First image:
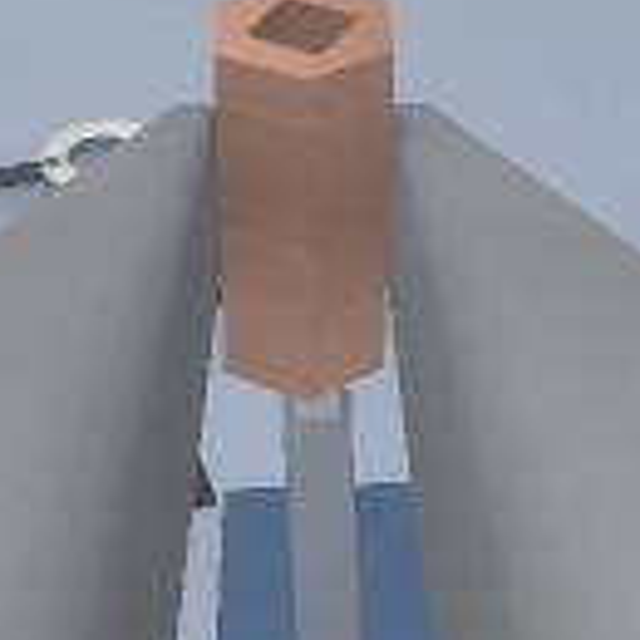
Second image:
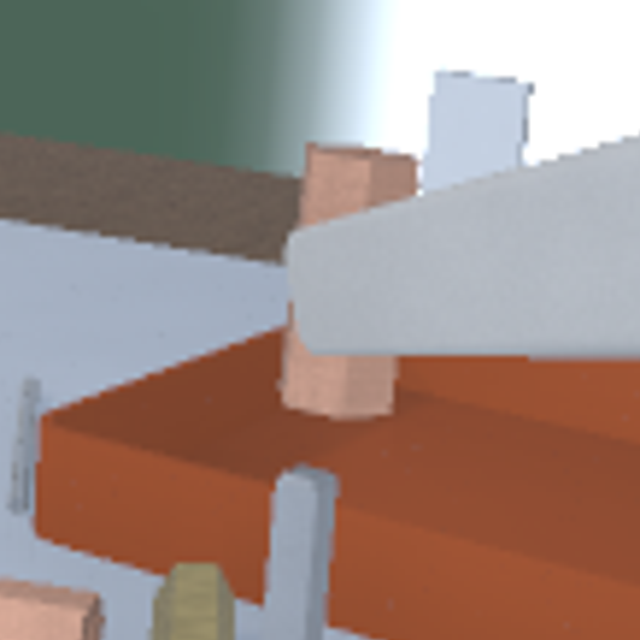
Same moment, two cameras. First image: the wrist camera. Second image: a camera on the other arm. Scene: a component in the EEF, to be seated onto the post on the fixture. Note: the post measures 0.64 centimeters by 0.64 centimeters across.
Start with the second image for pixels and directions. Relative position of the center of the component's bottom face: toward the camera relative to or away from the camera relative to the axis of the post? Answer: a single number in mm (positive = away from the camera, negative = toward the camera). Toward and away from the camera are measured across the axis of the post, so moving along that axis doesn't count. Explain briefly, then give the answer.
The second image: lower end at (334,403), post at (307,472)
The first image: lower end at (303,342), post at (316,403)
Let g be the gap along the axis, d the offset away from the second image's camera, and s the offset to the right in the second image
s ≈ 2.6 mm
In the second image it looks 9.0 mm out along the axis: 0.95 g + 0.33 d = 9.0
In the first image it looks -0.9 mm across the axis (right is positive): 0.92 d + 0.4 s = -0.9
Solving: g = 10.2 mm, d = -2.1 mm
Final answer: -2.1

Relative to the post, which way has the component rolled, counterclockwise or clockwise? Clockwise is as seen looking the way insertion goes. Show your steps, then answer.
Across its lower end, its midline runs from (286,406) to (379,399)
Matched to the post, that would run from (308,413) to (358,392)
So it's rolled about 28° clockwise
Final answer: clockwise
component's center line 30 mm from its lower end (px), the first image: (302,49)
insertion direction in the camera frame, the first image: [0.03, 0.84, 0.54]
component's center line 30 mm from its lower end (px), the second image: (361,170)
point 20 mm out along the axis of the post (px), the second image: (321,323)
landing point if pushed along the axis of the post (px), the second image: (326,479)
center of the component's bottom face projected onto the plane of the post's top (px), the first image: (308,428)
